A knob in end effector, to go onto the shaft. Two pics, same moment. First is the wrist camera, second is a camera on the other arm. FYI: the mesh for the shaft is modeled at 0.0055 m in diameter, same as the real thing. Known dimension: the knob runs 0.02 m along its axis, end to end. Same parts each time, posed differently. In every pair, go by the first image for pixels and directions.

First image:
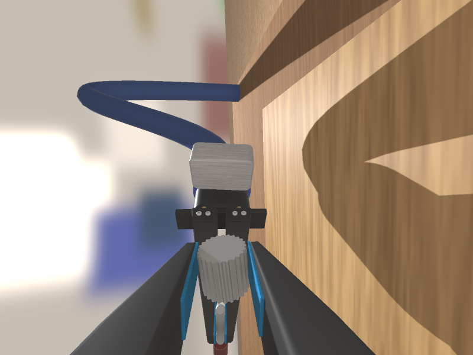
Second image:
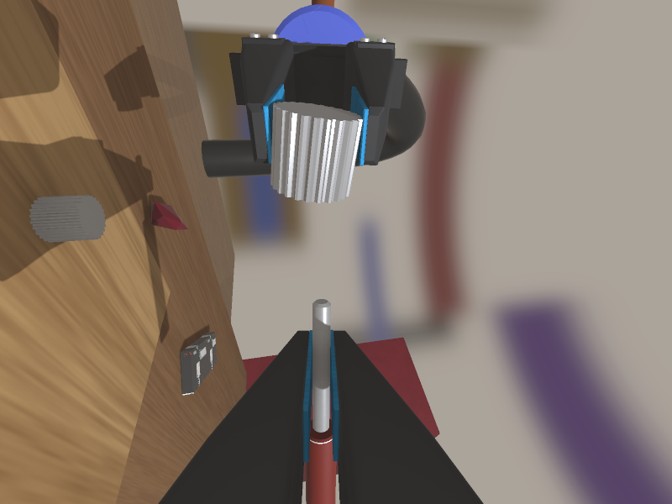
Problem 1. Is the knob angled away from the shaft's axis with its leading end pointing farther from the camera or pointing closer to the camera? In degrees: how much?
closer, 19.4 degrees

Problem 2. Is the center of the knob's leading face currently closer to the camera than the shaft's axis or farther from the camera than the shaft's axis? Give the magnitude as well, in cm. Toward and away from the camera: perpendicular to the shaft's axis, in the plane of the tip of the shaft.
closer, 0.50 cm

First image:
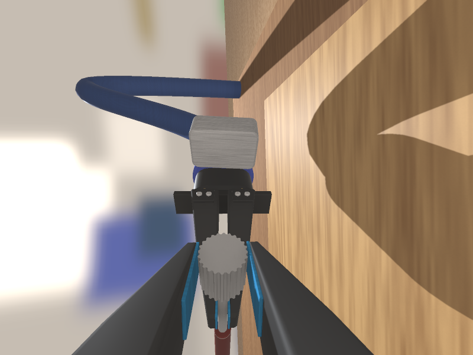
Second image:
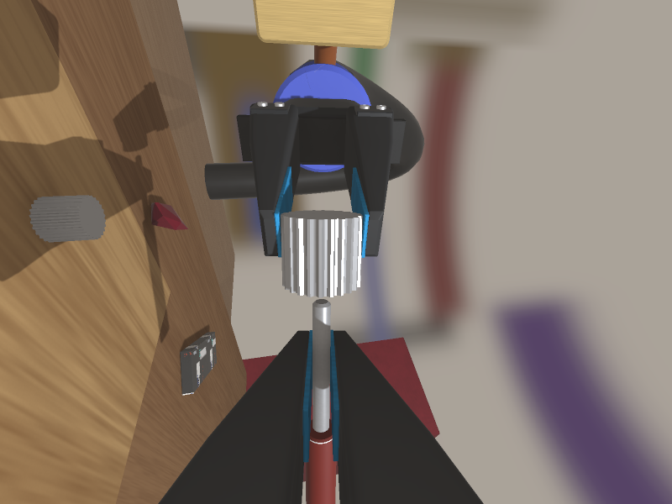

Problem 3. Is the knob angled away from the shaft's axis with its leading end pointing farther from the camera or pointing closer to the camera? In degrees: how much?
0.0 degrees

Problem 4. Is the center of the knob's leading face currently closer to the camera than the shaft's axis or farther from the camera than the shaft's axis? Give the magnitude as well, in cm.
0.00 cm

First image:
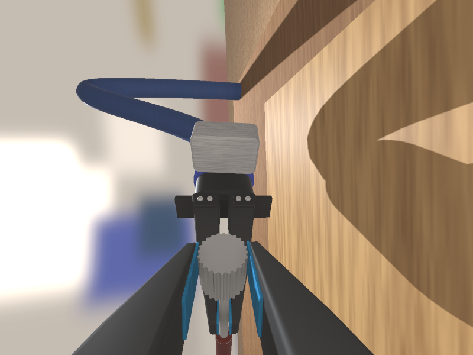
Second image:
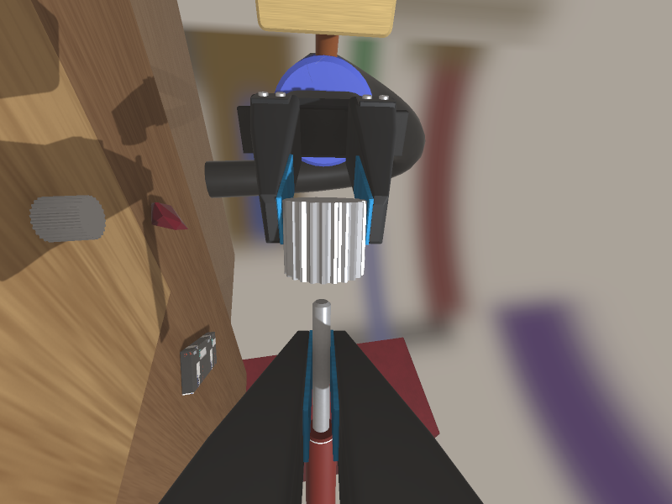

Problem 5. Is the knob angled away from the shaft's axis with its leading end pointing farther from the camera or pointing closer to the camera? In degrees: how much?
0.0 degrees

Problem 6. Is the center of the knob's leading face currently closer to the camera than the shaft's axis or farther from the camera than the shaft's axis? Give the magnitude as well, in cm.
farther, 0.13 cm

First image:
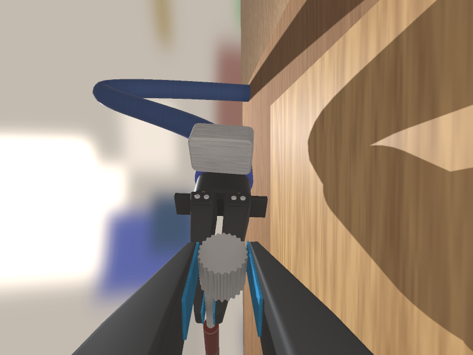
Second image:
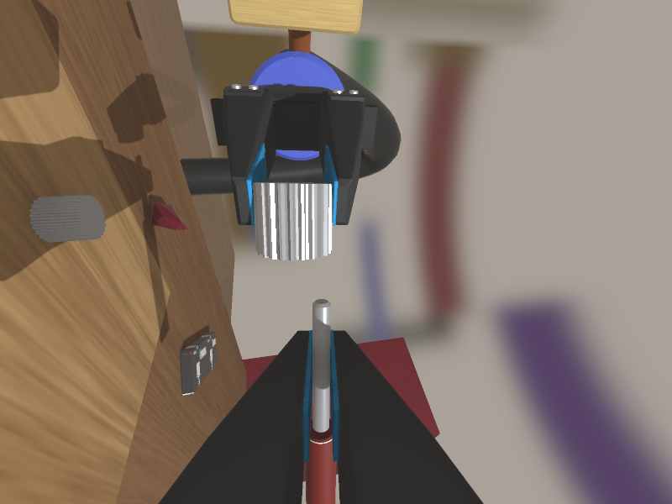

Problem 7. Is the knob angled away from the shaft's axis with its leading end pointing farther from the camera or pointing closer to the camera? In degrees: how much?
0.0 degrees

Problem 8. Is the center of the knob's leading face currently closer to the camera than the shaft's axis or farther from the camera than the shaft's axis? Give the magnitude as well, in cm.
closer, 0.66 cm

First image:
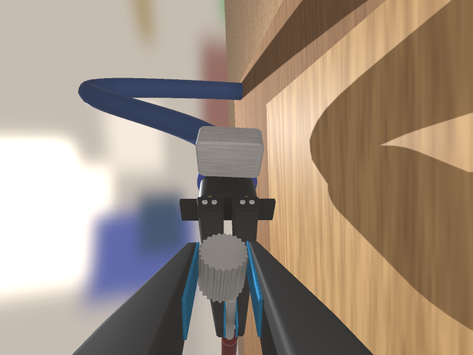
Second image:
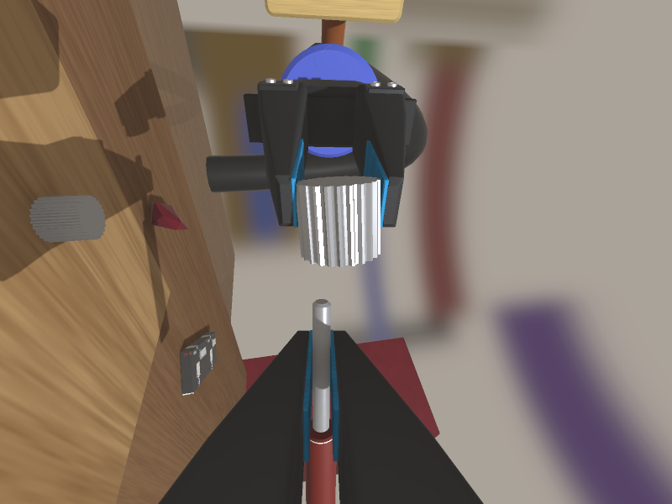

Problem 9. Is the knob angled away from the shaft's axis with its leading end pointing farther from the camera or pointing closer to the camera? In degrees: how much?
closer, 6.1 degrees

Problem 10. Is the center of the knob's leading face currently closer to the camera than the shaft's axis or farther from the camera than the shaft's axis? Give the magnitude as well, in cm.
closer, 0.04 cm
